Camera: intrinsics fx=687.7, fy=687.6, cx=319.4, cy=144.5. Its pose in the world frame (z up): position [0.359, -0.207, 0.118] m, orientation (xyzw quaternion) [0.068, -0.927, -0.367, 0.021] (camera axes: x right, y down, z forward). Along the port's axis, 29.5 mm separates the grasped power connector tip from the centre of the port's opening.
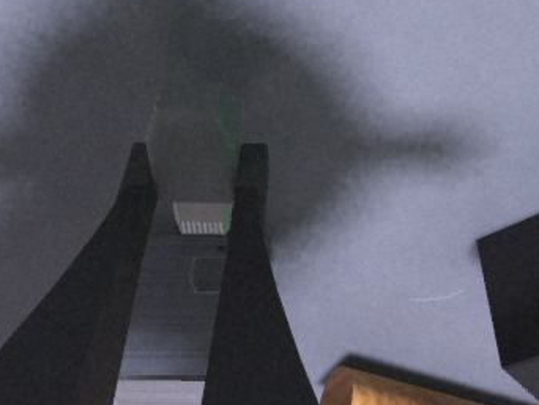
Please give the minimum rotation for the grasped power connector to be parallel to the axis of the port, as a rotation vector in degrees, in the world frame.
[-3, 0, 1]
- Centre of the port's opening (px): (218, 274)
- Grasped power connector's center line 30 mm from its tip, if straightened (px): (187, 109)
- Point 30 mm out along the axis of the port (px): (203, 192)
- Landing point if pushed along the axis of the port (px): (221, 297)

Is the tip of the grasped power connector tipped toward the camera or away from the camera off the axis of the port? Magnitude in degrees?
Toward, 2 deg

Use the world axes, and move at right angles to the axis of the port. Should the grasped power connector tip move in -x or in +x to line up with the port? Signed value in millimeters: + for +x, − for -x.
1.6

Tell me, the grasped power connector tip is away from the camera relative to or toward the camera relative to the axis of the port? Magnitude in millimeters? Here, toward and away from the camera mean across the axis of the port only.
Toward, 6.9 mm

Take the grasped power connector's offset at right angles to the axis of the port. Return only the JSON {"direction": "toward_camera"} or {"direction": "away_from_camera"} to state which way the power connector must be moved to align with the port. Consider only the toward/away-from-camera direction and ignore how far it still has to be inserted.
{"direction": "away_from_camera"}
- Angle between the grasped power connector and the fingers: 93 deg
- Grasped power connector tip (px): (206, 217)

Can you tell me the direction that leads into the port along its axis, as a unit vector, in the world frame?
[-0.15, 0.99, 0.00]
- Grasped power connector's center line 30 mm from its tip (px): (191, 104)
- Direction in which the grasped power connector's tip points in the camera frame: [-0.01, 0.76, 0.65]
